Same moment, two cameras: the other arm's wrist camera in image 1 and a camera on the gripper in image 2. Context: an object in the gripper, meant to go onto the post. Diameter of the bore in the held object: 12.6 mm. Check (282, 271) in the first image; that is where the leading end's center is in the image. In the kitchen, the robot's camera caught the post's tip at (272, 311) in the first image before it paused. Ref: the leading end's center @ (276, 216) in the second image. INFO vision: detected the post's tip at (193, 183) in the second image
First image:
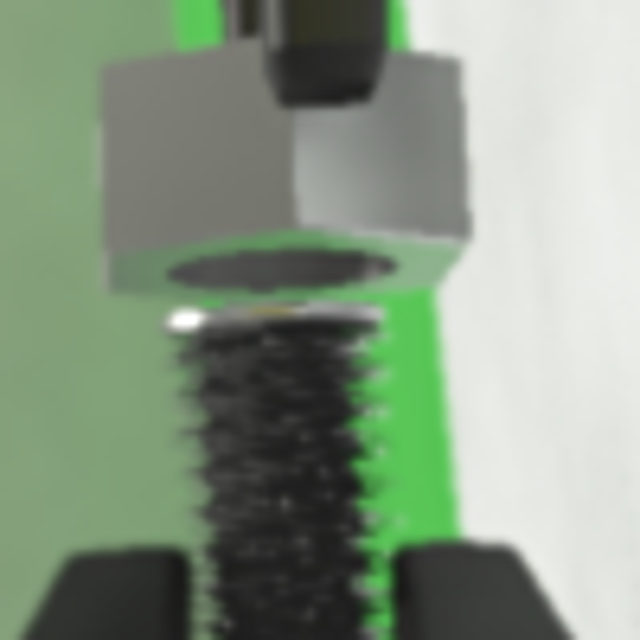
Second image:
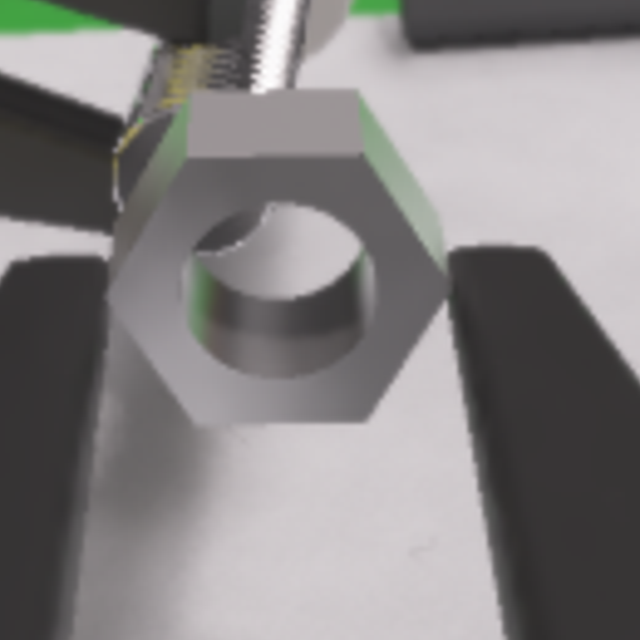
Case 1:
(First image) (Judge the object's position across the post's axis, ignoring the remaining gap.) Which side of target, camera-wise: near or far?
Far.

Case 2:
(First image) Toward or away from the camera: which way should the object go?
Toward the camera

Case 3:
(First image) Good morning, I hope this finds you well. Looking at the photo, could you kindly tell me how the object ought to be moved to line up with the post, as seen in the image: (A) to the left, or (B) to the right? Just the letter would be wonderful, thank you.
A

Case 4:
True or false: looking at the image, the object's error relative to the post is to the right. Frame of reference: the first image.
True

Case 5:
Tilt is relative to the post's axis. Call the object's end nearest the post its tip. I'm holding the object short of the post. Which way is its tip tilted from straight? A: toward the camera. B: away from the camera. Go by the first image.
A

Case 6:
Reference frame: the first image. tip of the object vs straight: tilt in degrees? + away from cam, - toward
-5°
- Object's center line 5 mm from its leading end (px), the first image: (278, 180)
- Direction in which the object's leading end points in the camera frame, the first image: [0.03, 0.97, -0.24]
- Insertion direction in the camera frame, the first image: [0.06, 0.99, -0.16]
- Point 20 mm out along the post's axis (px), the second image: (155, 325)
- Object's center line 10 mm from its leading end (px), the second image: (278, 291)
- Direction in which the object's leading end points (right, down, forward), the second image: [0.00, -0.30, 0.95]
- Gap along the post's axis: 2.7 mm
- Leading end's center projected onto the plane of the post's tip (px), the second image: (279, 200)
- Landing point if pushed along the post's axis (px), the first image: (285, 320)
